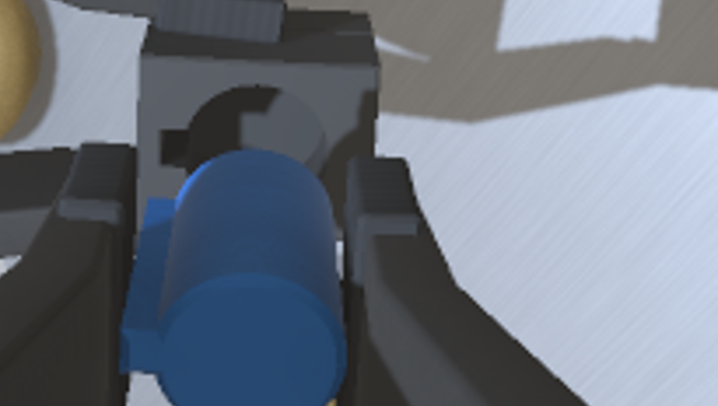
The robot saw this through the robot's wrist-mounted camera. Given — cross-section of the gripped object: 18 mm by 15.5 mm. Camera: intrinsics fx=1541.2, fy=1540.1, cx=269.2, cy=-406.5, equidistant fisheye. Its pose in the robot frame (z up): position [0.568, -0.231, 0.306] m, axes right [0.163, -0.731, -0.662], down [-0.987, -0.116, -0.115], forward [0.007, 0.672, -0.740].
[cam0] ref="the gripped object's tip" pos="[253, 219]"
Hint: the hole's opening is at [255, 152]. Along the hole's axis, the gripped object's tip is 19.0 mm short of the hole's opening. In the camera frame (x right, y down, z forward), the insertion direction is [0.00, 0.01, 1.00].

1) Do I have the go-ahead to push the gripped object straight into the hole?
Yes. It's lined up and straight, so guide it straight in.
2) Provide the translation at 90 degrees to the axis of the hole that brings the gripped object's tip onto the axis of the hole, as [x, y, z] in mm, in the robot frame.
[0.0, 0.0, 0.0]
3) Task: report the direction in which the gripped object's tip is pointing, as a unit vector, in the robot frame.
[0.00, 0.67, -0.74]
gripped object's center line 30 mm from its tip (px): [249, 360]
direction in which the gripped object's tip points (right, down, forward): [0.00, 0.01, 1.00]
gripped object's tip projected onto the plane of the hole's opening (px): [255, 152]
